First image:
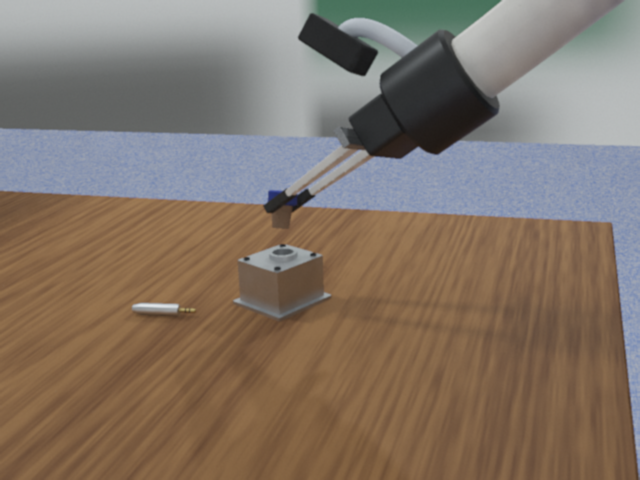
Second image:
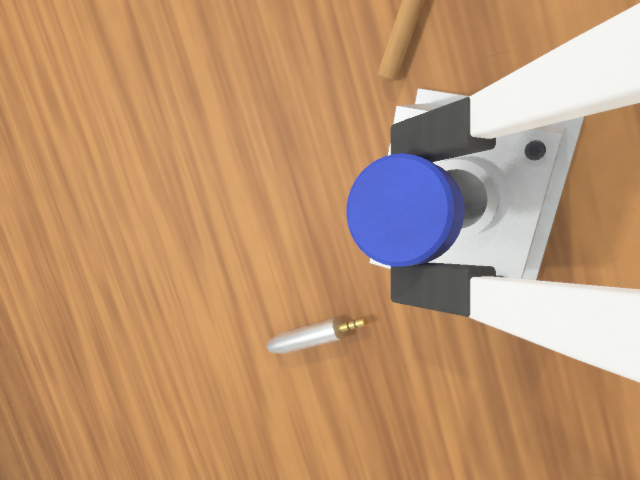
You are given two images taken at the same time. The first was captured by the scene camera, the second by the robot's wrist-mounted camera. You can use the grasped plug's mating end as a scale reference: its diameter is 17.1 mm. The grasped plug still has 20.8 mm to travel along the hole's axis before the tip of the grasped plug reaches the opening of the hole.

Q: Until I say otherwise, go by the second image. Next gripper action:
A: Tilt the grasped plug's rear end 3.1° right and 14.4° down in the image, pivoting on its leading end. Shift the grasped plug 0.8 mm right and 0.5 mm up in the image. Then push it straight in.
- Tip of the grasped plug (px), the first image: [280, 227]
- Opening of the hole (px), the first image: [283, 251]
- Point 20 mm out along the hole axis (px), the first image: [281, 228]
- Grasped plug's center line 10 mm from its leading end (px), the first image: [281, 215]
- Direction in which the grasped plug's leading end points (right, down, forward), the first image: [-0.07, 0.99, 0.09]
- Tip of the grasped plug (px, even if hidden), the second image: [435, 215]
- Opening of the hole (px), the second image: [456, 199]
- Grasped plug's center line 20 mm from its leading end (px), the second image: [411, 212]
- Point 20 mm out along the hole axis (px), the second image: [439, 213]
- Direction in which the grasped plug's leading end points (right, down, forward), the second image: [0.48, 0.00, 0.88]
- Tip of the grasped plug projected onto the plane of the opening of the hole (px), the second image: [453, 200]
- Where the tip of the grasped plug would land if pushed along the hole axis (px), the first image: [281, 251]
